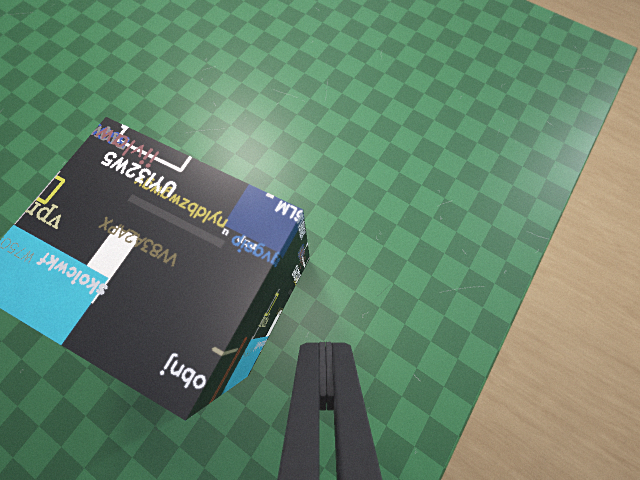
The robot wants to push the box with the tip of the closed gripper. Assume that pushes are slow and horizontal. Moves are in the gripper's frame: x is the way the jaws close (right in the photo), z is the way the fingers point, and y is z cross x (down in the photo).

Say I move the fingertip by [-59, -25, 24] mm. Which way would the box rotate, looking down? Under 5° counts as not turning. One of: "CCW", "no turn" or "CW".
no turn

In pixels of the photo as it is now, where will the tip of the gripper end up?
[181, 260]

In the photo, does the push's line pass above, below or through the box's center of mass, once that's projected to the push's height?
Through it
